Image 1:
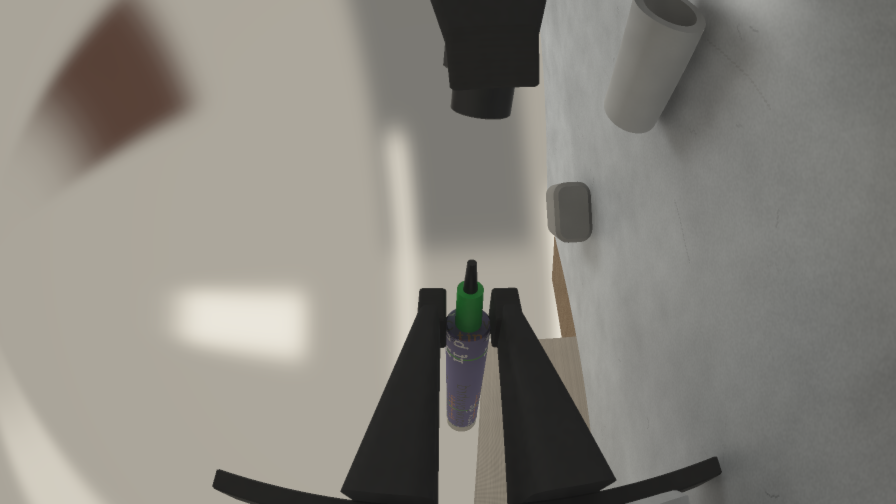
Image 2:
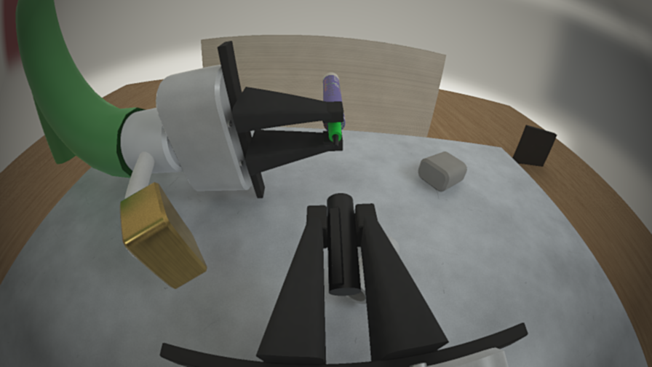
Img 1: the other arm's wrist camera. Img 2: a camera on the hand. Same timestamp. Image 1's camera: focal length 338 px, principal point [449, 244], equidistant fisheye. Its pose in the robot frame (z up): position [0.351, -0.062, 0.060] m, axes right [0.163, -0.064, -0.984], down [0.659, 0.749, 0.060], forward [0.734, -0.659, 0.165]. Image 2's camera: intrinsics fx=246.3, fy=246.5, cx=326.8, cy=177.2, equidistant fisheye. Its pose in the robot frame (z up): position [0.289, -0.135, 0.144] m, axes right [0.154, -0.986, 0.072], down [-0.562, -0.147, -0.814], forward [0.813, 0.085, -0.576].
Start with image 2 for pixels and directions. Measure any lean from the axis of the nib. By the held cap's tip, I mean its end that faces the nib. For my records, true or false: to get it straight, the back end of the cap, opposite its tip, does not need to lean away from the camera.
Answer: True
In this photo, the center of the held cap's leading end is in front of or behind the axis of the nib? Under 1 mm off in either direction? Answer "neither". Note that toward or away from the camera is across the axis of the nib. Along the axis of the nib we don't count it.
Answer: neither
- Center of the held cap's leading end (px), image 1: [480, 110]
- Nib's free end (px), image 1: [472, 262]
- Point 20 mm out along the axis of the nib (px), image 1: [475, 204]
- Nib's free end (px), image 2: [336, 146]
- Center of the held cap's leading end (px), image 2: [339, 200]
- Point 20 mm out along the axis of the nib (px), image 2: [337, 167]
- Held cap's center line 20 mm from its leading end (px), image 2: [341, 235]
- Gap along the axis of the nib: 44.8 mm
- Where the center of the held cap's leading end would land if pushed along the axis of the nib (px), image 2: [336, 147]
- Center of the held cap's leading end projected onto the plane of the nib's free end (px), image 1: [473, 262]
